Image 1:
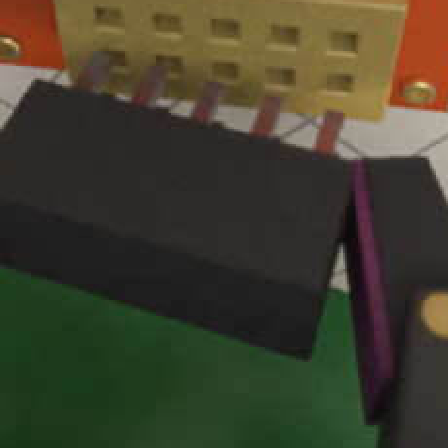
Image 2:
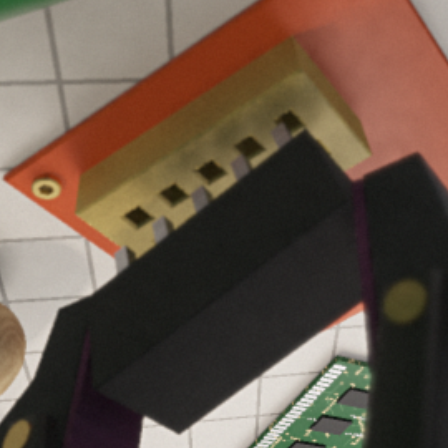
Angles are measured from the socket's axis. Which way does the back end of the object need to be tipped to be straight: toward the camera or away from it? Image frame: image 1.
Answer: The back end needs to be tipped toward the camera.
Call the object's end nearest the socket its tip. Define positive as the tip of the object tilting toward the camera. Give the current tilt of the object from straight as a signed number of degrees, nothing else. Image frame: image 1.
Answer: 2
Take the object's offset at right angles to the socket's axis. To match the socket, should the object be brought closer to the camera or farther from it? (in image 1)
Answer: Closer
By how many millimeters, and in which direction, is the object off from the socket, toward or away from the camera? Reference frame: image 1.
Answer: 3 mm away from the camera
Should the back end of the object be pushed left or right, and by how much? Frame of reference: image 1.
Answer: Right, 10°
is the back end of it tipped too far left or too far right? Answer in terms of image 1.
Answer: left
